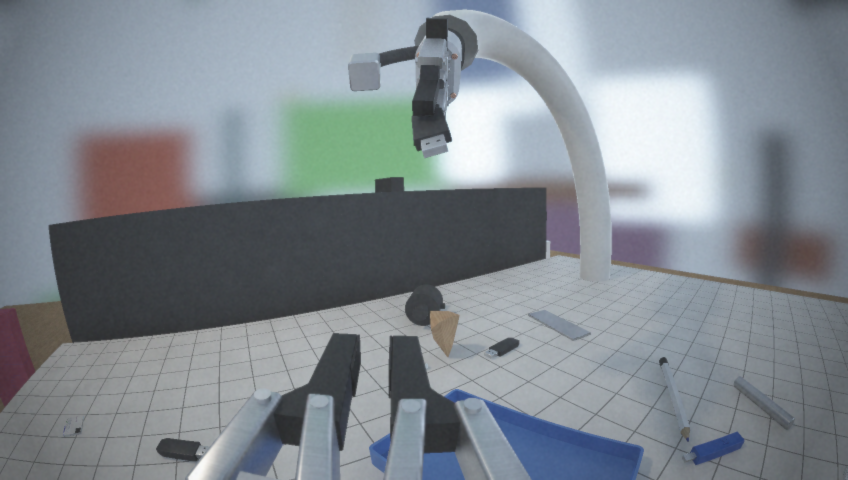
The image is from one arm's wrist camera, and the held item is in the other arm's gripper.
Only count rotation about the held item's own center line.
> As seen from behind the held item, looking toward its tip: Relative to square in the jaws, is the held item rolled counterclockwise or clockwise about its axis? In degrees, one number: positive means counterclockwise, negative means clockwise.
-15.3

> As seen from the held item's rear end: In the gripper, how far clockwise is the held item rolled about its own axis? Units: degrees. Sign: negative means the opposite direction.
15.3

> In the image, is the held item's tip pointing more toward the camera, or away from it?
toward
